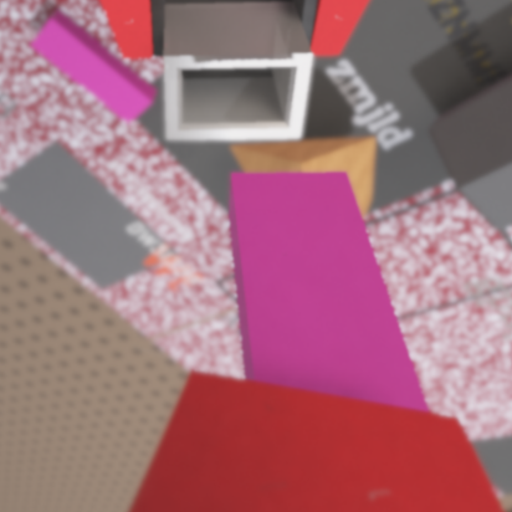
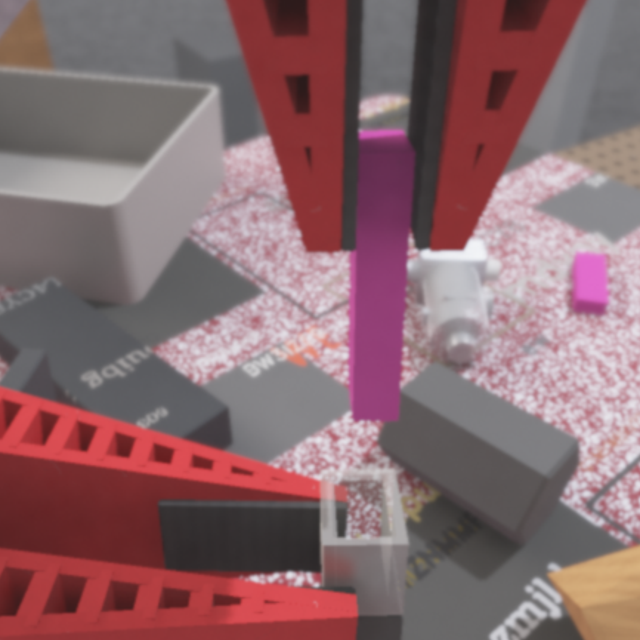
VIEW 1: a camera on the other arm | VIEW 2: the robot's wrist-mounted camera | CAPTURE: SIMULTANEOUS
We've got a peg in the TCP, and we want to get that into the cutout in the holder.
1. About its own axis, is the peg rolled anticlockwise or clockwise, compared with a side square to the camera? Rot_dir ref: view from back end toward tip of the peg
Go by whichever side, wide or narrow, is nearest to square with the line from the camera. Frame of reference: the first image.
Clockwise

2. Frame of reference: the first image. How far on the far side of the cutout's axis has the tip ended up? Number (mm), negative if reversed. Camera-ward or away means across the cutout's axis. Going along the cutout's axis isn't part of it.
2

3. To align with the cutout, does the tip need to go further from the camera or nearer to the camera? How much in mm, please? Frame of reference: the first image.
Nearer, 2 mm

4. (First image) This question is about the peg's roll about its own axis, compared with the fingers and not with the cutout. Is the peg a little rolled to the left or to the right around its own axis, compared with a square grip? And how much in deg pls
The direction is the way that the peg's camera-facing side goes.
Left, 1 deg
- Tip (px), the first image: (285, 195)
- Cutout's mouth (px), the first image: (235, 99)
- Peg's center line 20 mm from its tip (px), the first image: (320, 360)
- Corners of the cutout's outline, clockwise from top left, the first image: (181, 72), (292, 70), (285, 124), (182, 126)
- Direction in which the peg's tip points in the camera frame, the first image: [0.01, -0.65, 0.76]
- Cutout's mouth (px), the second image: (361, 504)
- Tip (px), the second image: (371, 398)
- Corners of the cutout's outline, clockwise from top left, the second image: (333, 477), (383, 476), (392, 533), (336, 534)
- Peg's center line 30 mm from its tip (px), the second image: (379, 194)
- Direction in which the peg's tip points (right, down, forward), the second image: [0.02, 0.84, 0.54]
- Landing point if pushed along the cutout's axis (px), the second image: (368, 487)
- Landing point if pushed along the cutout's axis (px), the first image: (266, 108)
